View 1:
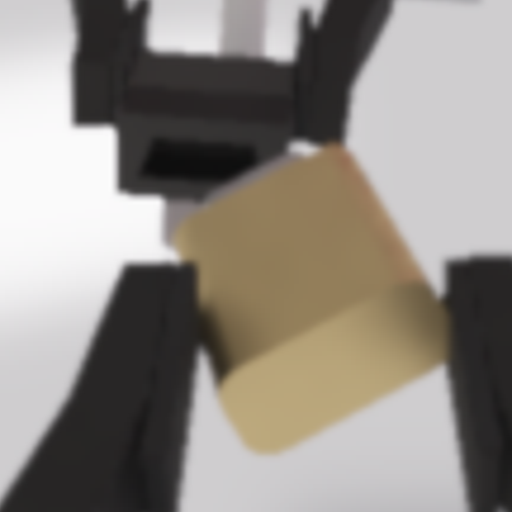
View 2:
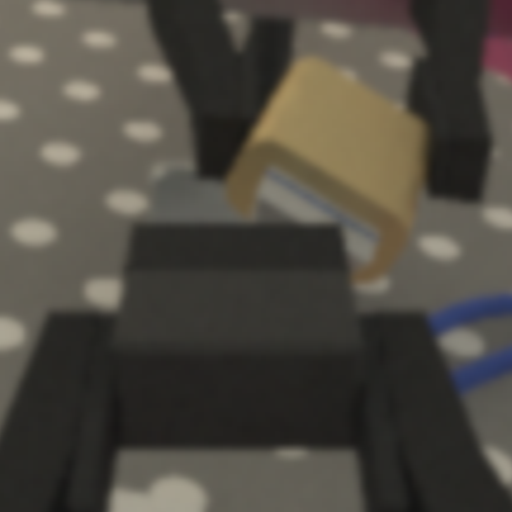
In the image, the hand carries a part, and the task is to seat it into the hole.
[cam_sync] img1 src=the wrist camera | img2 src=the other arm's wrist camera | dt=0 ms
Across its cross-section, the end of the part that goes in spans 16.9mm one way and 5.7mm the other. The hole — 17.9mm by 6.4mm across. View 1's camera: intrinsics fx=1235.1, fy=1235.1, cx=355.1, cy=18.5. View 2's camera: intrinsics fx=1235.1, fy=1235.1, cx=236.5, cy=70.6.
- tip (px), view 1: (261, 187)
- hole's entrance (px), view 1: (202, 161)
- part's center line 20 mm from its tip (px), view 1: (299, 274)
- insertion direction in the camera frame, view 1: [-0.03, -0.36, 0.93]
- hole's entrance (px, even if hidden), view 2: (237, 271)
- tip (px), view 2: (302, 244)
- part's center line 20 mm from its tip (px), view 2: (331, 172)
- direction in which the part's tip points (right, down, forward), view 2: [-0.25, 0.38, -0.89]
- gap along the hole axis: 13 mm
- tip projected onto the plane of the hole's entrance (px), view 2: (307, 300)
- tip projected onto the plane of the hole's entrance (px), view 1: (264, 141)
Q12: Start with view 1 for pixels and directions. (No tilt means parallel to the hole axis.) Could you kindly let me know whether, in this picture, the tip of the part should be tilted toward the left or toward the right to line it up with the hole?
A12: The tip should be tilted toward the right.
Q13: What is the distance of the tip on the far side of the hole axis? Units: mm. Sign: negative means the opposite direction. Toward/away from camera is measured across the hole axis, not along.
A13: -4
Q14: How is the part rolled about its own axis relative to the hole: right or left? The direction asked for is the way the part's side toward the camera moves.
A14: left
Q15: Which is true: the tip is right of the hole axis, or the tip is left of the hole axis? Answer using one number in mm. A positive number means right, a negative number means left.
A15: 8
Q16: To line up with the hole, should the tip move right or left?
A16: left
